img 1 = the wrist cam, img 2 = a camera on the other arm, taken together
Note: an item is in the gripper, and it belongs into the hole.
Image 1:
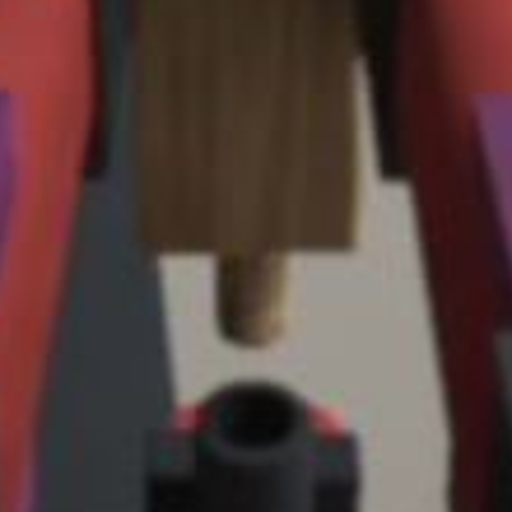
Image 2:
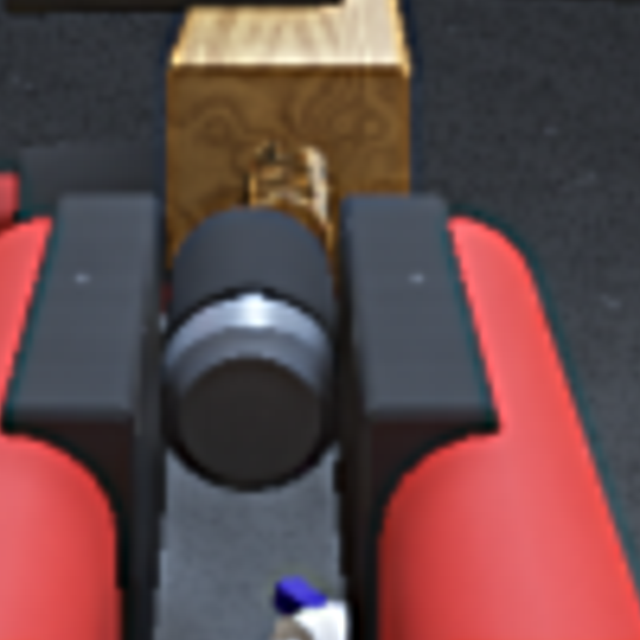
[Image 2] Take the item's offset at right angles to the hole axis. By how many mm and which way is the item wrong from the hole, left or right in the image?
3 mm right
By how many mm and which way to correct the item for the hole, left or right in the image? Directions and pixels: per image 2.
3 mm left
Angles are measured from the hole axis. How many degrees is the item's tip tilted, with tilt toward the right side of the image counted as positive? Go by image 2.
-2°
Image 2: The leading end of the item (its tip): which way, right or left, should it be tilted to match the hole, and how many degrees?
Right, 2°
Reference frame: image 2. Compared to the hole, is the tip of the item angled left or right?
Left.
